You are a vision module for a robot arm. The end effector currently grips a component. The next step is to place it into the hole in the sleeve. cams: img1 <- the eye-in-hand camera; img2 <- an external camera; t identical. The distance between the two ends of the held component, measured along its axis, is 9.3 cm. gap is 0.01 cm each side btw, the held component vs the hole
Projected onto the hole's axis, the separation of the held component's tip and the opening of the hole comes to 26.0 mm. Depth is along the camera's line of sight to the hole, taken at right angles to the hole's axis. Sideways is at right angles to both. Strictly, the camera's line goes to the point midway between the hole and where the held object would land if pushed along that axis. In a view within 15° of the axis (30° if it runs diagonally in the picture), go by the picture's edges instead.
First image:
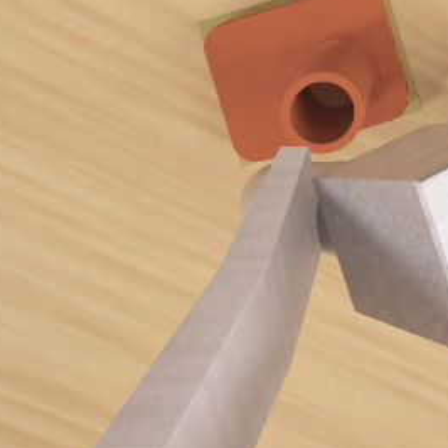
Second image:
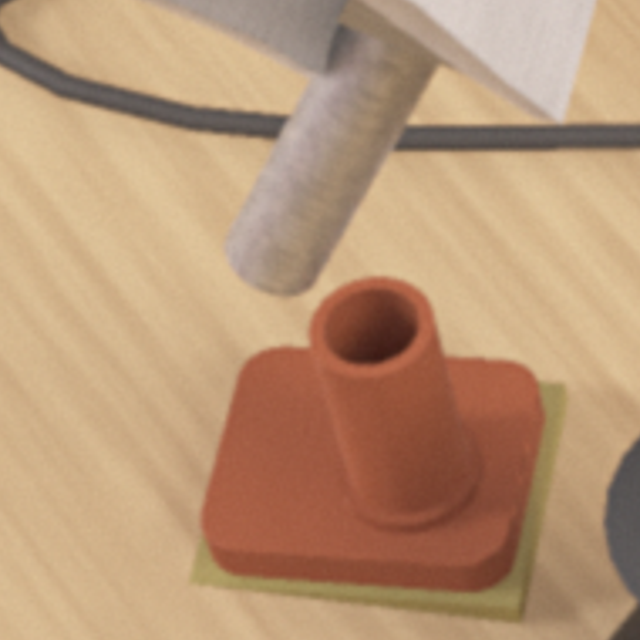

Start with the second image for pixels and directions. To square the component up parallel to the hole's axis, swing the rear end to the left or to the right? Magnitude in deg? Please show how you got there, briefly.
Leading end at (267, 265)
50 mm back along its center line: (388, 47)
If it were straight, that would be at (200, 43)
The difference has a component of 179.3 px to the right
At about 7.15 px/mm, that's 179.3 / 7.15 = 25.1 mm
Its rear end leans asin(25.1 / 50) = 30° that way, so its leading end points to the left
Answer: 30° left
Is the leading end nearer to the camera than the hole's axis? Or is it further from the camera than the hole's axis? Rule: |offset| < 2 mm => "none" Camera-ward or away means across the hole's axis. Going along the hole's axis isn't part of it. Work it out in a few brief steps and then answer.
The second image: leading end at (267, 265), hole at (371, 326)
The first image: leading end at (274, 200), hole at (322, 113)
Let g be the gap along the axis, d the offset away from the second image's camera, and s the offset to the right in the second image
s ≈ -12.6 mm
In the second image it looks 12.9 mm out along the axis: 0.63 g + 0.78 d + 0.01 s = 12.9
In the first image it looks -1.7 mm across the axis (right is positive): -0.9 d + 0.44 s = -1.7
Solving: g = 26.0 mm, d = -4.3 mm
Answer: nearer
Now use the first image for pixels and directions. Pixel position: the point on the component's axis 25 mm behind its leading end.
(314, 204)
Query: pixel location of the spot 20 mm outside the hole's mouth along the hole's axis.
(311, 136)
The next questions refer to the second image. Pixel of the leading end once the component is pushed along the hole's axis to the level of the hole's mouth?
(299, 369)
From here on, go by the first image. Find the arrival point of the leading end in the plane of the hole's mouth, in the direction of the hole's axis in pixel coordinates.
(293, 160)
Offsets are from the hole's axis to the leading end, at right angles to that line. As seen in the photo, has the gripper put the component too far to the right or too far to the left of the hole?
It has put it too far to the left.
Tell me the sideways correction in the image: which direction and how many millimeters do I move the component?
Right, 1.5 mm
